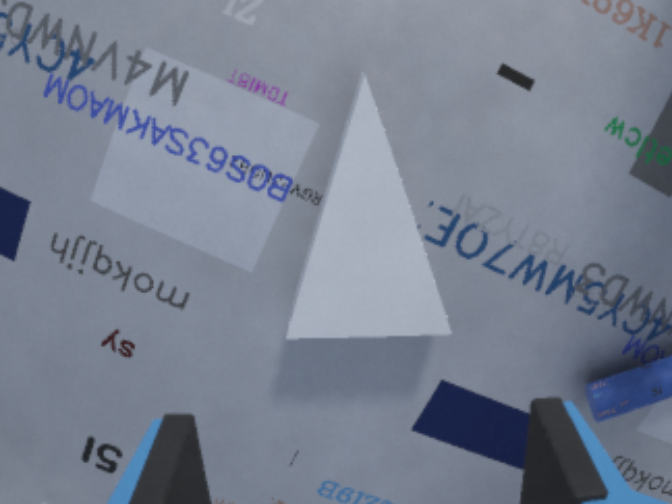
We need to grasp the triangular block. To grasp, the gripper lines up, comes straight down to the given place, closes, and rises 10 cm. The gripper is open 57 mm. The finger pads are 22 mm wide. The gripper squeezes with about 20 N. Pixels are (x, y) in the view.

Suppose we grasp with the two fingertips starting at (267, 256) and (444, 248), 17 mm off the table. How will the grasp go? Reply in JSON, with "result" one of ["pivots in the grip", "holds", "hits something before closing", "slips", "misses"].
{"result": "holds"}
